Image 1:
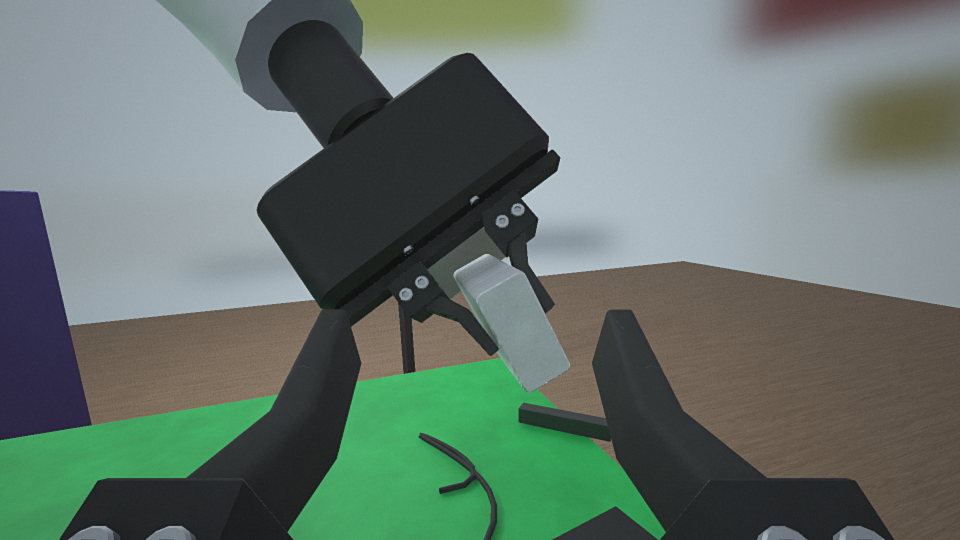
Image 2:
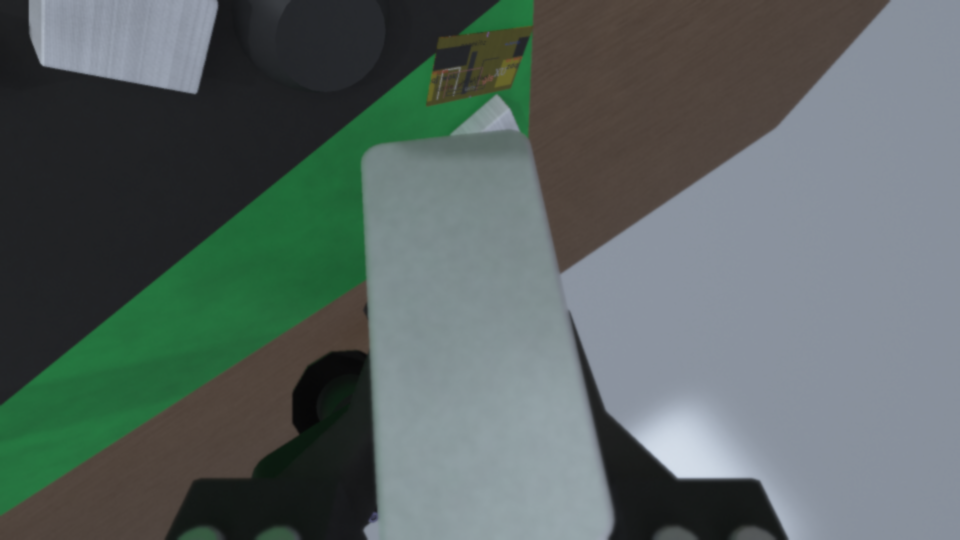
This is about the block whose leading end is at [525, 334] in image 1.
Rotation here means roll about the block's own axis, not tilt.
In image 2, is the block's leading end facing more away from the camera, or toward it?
Away
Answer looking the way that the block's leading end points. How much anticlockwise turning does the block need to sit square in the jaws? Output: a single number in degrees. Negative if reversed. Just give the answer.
-8
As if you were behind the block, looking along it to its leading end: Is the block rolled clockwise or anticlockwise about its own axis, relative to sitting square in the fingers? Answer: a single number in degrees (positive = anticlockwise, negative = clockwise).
8
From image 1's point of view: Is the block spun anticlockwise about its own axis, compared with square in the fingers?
No
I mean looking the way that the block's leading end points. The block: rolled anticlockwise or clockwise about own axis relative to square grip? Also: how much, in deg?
8° anticlockwise
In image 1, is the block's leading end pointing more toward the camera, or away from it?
Toward
